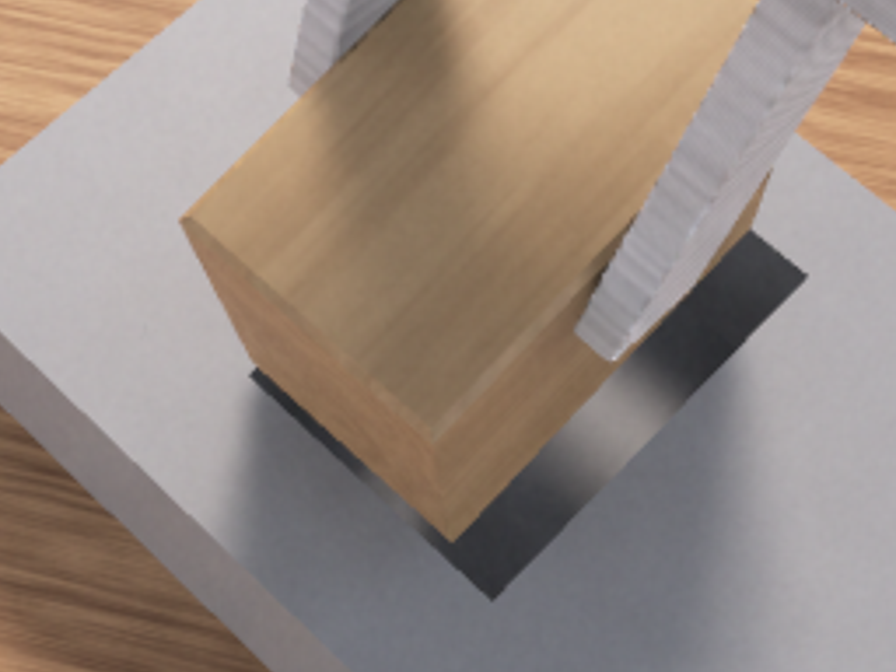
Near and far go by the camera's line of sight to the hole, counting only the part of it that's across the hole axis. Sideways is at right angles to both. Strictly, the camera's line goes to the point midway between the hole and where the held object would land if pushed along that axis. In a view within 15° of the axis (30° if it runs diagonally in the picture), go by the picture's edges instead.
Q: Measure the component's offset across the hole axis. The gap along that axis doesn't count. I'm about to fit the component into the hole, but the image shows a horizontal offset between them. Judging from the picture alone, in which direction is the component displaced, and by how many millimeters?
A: Left, 4.5 mm.

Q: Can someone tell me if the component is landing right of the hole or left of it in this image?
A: It's landing left of it.

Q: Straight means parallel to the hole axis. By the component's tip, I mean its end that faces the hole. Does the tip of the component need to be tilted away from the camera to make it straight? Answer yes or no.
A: no

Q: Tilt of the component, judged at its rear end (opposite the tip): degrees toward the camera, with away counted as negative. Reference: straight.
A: 8°

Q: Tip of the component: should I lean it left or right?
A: Left.

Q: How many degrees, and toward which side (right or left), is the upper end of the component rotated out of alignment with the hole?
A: 6° to the left

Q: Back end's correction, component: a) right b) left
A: a
